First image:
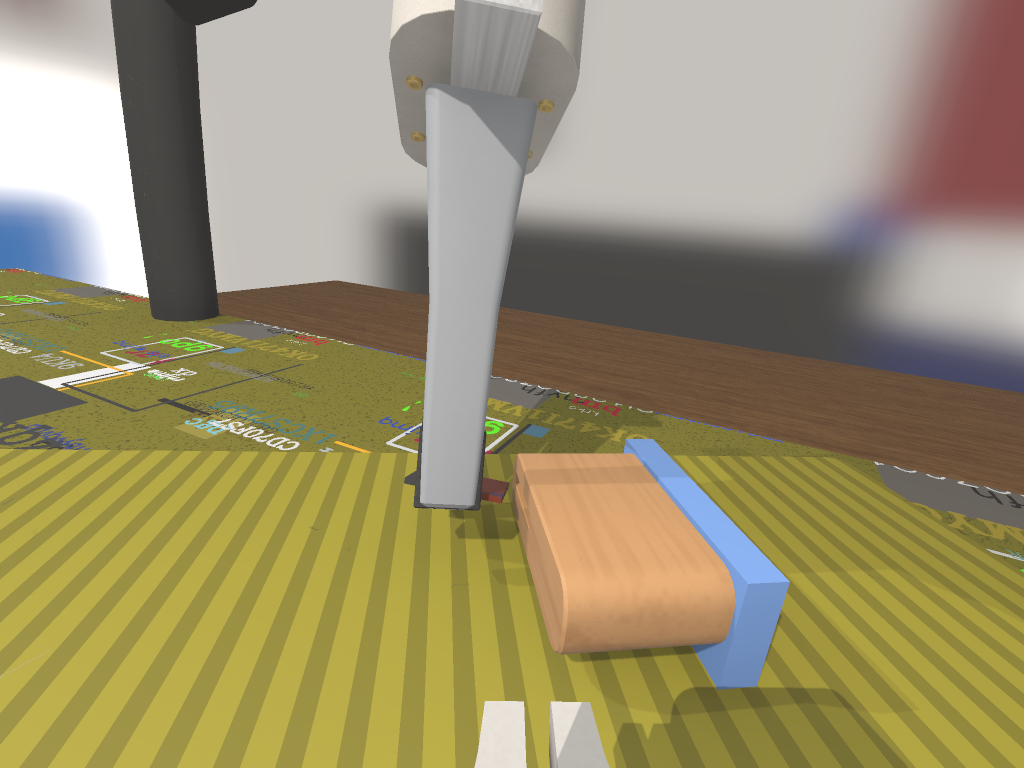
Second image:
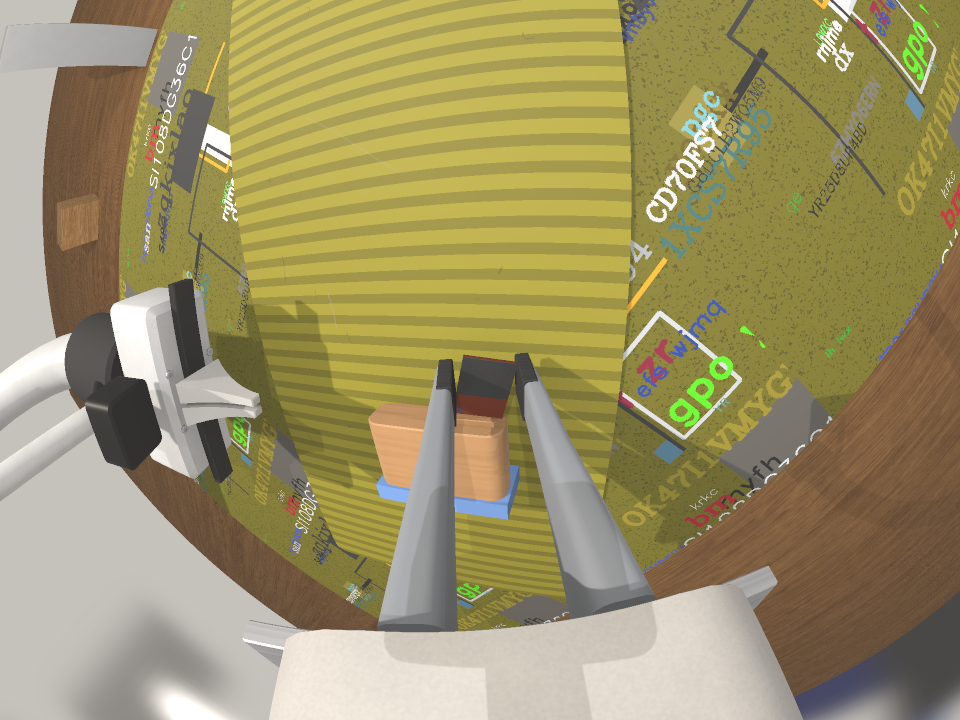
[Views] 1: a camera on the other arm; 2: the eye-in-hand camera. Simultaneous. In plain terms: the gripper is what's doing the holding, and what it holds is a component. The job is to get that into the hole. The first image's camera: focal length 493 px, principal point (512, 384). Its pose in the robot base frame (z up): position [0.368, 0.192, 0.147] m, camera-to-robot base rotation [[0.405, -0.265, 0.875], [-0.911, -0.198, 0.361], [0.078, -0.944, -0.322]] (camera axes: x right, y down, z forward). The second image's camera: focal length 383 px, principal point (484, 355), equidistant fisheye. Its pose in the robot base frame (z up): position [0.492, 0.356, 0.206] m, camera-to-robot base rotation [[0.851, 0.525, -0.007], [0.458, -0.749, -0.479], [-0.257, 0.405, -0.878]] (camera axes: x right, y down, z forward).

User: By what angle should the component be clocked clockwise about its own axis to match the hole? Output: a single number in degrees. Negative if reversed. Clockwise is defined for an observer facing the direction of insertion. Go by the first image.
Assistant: 18

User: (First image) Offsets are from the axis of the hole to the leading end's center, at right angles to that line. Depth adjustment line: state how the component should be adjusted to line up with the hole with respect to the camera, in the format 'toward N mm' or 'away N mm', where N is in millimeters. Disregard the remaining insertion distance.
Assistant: toward 5 mm

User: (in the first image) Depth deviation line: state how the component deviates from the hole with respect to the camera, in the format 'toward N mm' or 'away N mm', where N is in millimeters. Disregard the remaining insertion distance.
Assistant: away 5 mm

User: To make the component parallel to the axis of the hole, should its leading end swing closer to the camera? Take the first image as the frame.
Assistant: No

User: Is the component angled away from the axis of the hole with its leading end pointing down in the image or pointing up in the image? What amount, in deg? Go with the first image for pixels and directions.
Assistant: Down, 12 deg

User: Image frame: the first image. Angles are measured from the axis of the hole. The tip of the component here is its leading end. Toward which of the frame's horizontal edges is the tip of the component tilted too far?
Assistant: Toward the bottom edge

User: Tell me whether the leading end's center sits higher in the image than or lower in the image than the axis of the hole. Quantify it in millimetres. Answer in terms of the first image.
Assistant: Higher, 2 mm

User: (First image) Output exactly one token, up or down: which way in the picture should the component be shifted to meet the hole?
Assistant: down

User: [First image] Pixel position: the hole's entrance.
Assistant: (521, 498)

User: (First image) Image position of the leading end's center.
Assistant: (505, 492)

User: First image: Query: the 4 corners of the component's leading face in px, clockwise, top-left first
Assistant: (509, 482), (508, 488), (501, 503), (502, 497)

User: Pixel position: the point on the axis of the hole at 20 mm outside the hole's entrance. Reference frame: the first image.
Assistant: (461, 499)

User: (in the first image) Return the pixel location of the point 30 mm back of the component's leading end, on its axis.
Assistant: (420, 474)

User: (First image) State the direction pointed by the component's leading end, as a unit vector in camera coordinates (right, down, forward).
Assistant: [0.98, 0.18, -0.08]

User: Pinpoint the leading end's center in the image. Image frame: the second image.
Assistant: (477, 414)

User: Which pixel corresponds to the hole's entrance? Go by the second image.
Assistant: (467, 422)

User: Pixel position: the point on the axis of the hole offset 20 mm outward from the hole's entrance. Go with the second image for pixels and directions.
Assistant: (463, 386)

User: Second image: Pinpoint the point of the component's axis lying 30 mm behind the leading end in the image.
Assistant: (489, 363)

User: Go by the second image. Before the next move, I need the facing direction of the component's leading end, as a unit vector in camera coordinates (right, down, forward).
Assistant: [-0.19, 0.83, 0.52]

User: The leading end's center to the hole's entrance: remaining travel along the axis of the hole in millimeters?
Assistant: 5 mm

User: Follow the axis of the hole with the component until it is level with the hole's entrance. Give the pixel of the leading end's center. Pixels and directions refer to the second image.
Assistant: (478, 422)

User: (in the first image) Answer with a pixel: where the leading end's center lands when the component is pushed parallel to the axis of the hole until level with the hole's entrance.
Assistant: (519, 492)
